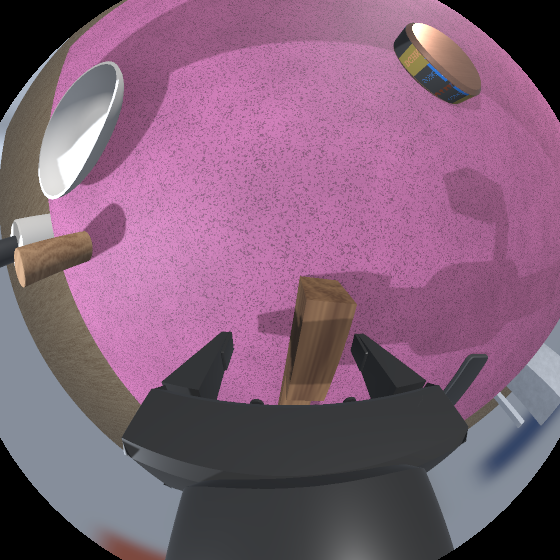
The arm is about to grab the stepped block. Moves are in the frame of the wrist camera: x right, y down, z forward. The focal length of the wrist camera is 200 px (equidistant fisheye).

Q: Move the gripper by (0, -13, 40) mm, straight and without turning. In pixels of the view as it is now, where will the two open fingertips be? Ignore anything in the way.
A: (243, 311) and (337, 313)

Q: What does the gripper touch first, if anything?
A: The table

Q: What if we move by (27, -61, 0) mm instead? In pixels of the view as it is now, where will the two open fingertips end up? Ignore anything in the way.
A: (274, 245) and (388, 252)

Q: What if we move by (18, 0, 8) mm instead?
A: (261, 338) and (370, 337)
